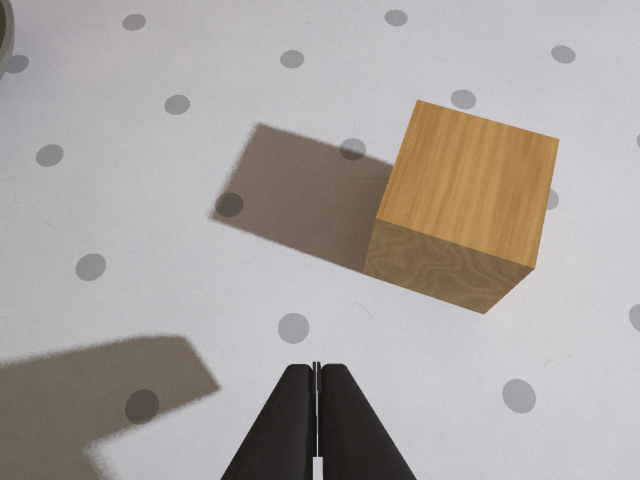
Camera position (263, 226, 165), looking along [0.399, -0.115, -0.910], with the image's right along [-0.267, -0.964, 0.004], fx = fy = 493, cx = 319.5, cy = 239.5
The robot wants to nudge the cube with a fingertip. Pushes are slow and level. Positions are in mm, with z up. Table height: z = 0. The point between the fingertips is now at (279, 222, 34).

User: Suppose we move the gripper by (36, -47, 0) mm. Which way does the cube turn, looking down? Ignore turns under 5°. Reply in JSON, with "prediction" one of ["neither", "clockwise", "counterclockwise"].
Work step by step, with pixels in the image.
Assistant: The push goes from (316, 391) to (437, 226).
In the image, it goes mostly up.
The center of mass is at (452, 212). Projected to the push's height, it's at (461, 194).
The push's line passes through the center of mass.
Pushing up, through the center of mass, slides it with almost no turn.
Answer: {"prediction": "neither"}

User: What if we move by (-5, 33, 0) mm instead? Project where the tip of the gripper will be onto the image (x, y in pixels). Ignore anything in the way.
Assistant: (191, 448)

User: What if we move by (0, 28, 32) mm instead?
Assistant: (174, 409)

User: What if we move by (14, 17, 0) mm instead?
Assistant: (240, 356)

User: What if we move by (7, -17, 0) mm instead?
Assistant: (371, 348)

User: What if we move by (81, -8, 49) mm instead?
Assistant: (256, 7)
